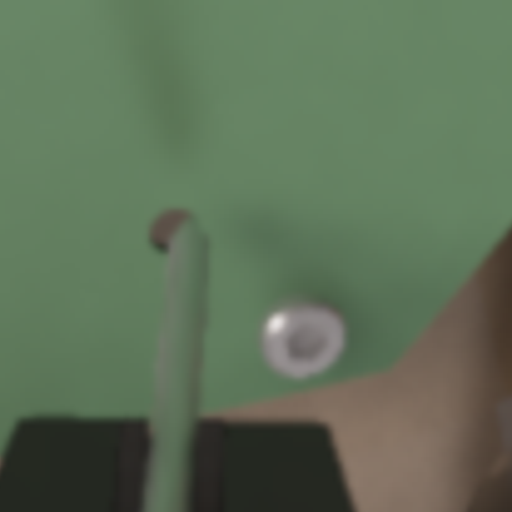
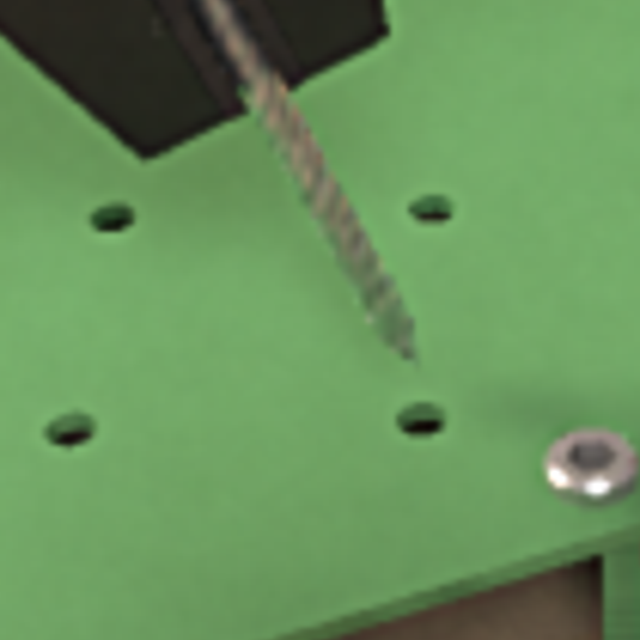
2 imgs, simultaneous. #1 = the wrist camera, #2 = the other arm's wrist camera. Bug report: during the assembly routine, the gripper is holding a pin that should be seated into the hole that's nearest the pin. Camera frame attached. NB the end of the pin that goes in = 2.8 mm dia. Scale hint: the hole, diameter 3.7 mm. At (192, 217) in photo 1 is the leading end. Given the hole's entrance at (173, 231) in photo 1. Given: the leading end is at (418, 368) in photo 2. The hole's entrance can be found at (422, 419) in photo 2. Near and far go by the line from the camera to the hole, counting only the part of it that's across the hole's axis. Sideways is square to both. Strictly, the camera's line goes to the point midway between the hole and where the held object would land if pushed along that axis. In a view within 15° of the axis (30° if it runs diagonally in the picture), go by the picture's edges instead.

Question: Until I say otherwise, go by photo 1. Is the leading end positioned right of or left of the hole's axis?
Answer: Right
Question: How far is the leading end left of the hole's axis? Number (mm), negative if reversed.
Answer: -1.6
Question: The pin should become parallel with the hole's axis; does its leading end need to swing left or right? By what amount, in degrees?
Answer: Left, 16.3 degrees
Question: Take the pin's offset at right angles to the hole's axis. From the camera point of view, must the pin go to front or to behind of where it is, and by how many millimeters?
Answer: To behind, 1.8 mm
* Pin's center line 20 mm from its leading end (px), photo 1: (180, 365)
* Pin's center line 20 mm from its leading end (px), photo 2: (308, 169)
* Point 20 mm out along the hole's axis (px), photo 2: (400, 191)
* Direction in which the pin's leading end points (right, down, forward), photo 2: [0.32, 0.60, 0.73]
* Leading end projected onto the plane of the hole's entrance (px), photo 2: (421, 397)
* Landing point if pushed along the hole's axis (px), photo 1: (181, 201)
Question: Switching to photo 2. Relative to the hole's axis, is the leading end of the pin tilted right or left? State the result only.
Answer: Right
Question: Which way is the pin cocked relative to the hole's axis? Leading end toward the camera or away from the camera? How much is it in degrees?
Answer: Away, 4.7 degrees
